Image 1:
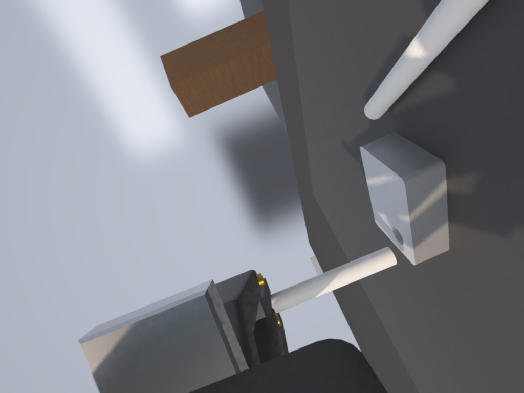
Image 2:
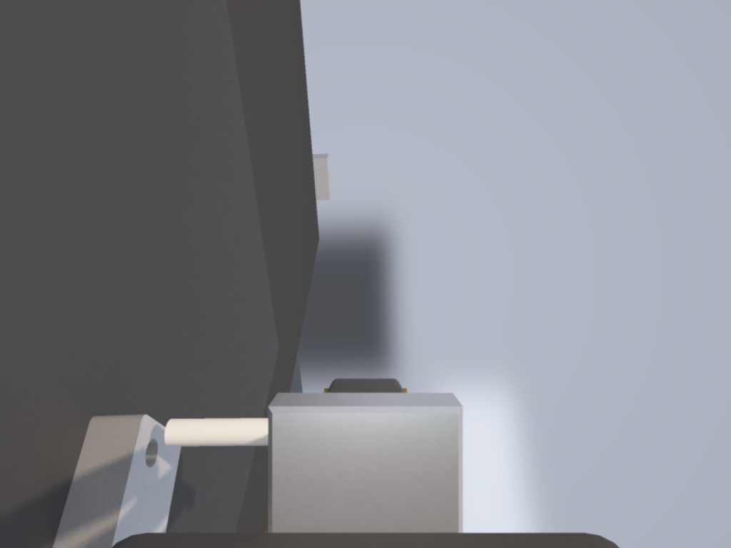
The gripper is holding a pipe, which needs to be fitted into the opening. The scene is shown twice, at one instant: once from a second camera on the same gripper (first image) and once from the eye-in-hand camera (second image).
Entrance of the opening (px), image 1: [397, 235]
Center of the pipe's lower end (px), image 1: [391, 255]
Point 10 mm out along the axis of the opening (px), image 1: [379, 243]
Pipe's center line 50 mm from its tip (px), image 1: [297, 294]
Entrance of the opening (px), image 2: [151, 453]
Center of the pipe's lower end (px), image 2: [170, 432]
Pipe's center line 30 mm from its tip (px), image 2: [255, 431]
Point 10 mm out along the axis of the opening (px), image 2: [180, 452]
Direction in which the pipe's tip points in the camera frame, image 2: [-1.00, 0.01, 0.00]
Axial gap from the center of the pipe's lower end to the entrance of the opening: 7.1 mm
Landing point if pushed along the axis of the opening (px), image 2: [149, 433]
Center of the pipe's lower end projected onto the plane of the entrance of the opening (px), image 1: [404, 249]

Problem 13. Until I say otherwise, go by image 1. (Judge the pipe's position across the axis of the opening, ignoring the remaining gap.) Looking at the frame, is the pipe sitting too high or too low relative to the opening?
Too low

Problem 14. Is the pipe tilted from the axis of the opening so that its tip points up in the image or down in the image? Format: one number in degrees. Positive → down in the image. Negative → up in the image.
1

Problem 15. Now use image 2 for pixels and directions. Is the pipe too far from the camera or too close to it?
Too close to the camera, by 3.3 mm.

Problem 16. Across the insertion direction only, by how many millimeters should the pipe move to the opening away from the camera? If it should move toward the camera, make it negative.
+3.3 mm
